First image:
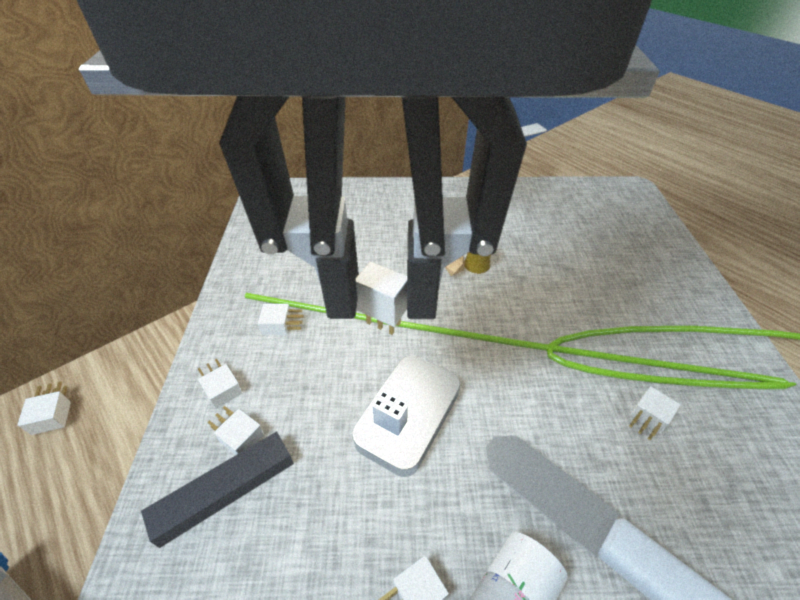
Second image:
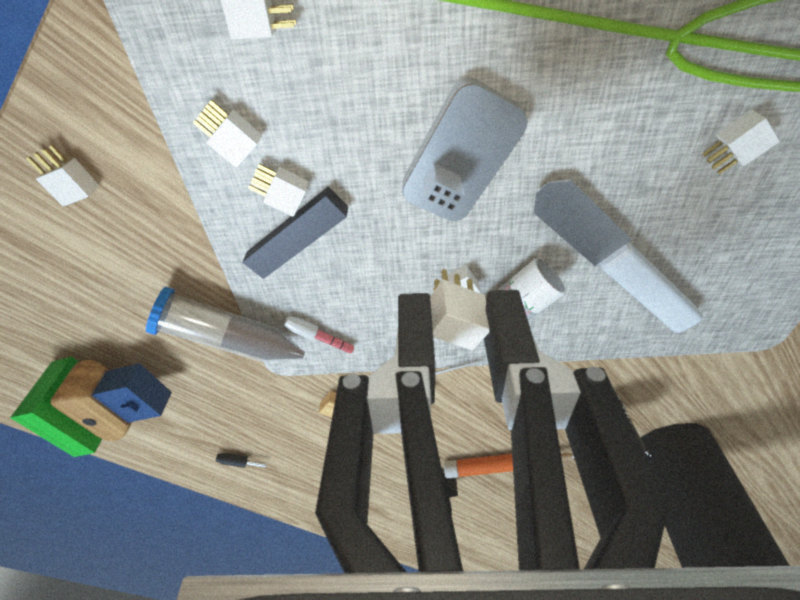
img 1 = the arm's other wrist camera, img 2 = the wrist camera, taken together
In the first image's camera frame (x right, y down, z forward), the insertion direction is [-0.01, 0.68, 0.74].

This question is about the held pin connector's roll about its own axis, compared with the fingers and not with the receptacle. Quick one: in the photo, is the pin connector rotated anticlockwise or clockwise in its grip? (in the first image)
It's rotated clockwise in its grip.
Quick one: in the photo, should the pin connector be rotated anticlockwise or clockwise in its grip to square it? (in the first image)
It should be rotated anticlockwise in its grip.
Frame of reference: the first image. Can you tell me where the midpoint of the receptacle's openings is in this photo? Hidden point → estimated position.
(390, 403)
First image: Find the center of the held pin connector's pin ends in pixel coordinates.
(383, 323)
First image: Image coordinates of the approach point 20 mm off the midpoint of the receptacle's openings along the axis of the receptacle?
(389, 381)
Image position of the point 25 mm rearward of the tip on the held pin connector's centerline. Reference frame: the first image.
(381, 278)
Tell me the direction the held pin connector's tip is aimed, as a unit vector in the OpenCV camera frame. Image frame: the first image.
[0.00, 0.66, 0.75]
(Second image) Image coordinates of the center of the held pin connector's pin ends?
(452, 280)
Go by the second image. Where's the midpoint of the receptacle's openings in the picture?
(444, 198)
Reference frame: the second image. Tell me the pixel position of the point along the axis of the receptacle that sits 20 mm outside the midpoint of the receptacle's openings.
(448, 222)
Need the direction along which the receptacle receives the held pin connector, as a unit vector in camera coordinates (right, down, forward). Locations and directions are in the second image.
[-0.01, -0.67, 0.74]
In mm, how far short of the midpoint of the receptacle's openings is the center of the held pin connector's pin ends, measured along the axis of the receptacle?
59.8 mm
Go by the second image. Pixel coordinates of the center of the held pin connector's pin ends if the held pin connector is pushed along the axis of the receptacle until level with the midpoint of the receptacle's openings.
(440, 196)
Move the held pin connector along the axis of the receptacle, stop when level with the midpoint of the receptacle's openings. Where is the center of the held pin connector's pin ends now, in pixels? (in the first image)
(386, 401)
